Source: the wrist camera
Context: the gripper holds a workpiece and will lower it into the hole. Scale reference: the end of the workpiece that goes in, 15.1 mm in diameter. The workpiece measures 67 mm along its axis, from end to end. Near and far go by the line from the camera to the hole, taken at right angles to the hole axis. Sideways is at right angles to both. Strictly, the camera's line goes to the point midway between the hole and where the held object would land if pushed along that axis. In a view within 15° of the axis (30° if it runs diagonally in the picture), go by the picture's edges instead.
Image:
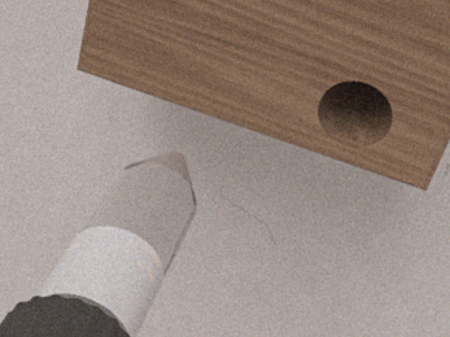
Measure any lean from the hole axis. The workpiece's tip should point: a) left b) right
a
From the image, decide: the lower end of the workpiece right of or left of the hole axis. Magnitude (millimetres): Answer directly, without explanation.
left, 29.7 mm
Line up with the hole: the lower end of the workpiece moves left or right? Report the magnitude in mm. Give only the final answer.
right, 29.7 mm
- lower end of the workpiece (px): (176, 159)
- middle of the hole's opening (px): (355, 114)
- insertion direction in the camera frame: [0.04, -0.59, 0.81]
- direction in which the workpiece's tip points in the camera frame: [0.06, -0.58, 0.81]
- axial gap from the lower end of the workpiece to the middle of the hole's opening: 28.9 mm
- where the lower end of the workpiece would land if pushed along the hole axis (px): (211, 88)
